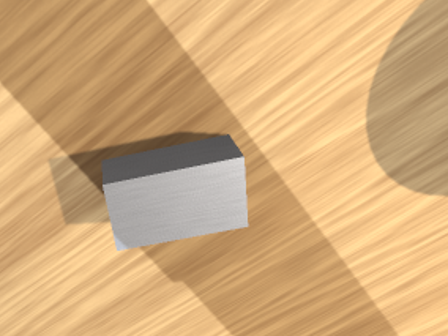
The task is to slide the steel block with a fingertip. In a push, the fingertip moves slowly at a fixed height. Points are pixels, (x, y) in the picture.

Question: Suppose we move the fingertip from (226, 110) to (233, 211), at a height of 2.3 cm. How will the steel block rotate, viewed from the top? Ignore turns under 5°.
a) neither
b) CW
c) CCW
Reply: b
